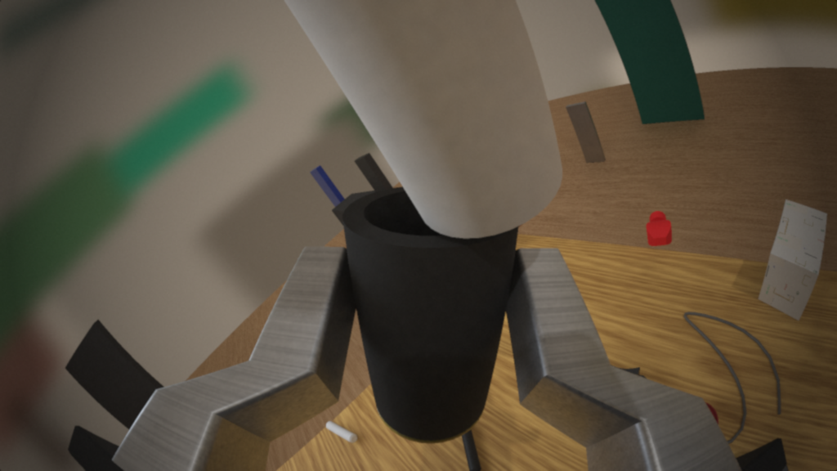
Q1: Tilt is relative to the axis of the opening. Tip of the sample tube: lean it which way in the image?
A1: Left
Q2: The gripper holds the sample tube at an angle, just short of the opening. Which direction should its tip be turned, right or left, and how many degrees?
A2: Left, 22 degrees
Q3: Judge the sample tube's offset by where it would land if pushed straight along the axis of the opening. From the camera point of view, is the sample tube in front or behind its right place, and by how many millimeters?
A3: In front, 5 mm
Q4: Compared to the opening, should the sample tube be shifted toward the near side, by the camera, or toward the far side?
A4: Toward the far side, 5 mm.
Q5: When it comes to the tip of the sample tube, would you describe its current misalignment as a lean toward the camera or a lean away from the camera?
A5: Away
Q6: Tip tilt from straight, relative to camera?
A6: 22° away from the camera.
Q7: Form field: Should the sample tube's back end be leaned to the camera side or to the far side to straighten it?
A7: The back end should be leaned 22° to the far side.
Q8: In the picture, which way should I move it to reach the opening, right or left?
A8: left
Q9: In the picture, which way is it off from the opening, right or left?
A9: right
